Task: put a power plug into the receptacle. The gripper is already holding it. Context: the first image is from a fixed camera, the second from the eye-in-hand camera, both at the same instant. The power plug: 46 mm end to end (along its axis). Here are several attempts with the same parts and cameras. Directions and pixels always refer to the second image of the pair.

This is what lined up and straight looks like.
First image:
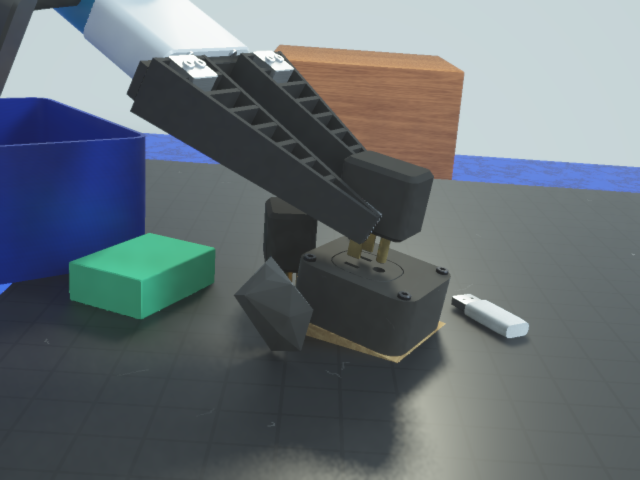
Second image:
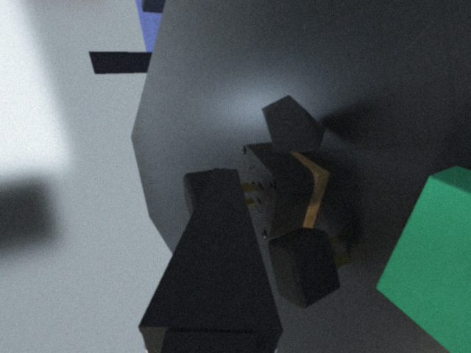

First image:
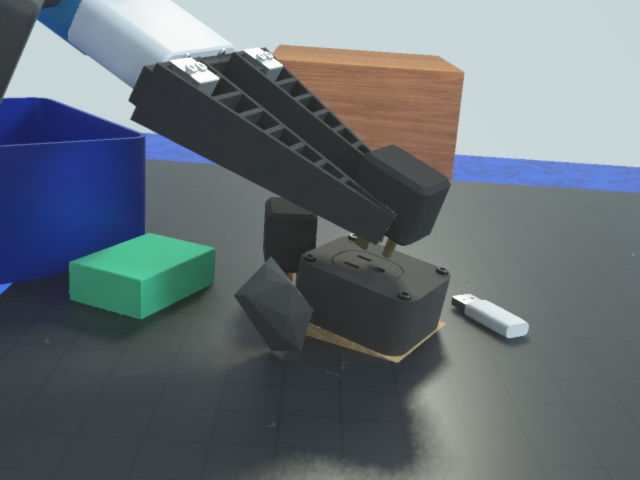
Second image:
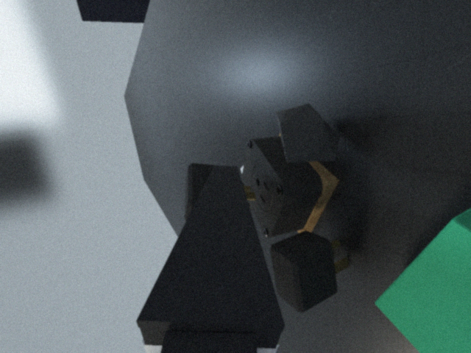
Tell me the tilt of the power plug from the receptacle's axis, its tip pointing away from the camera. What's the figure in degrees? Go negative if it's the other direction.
-2

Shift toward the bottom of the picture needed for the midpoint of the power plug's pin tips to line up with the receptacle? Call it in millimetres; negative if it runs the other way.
-4.6

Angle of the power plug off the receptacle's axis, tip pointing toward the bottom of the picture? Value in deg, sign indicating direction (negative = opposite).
13

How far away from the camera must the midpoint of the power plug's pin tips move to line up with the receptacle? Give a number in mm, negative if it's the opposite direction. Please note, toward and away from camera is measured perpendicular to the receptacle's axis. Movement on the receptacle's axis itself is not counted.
-5.0

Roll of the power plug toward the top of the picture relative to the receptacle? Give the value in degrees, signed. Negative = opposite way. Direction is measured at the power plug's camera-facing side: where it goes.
-6
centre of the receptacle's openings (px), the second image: (261, 187)
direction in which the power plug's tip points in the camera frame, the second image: [0.96, 0.08, 0.27]

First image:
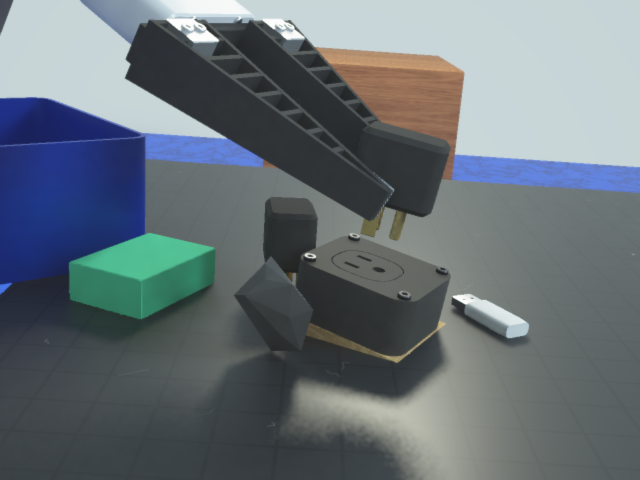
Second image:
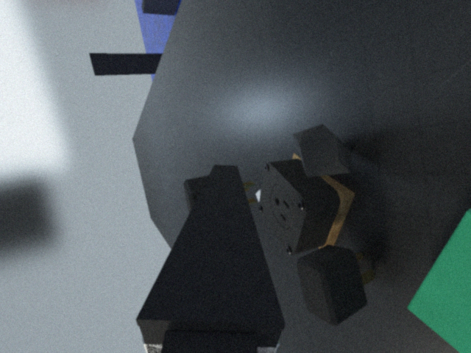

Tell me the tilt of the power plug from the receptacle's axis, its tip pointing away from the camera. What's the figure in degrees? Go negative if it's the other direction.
-3

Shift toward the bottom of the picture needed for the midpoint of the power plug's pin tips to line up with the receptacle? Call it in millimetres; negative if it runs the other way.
16.1

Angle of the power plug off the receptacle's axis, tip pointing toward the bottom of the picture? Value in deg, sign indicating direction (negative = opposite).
-2

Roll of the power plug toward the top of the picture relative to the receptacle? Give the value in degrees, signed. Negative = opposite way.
18
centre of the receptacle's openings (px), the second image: (281, 206)
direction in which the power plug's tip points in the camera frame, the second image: [0.94, -0.19, 0.27]
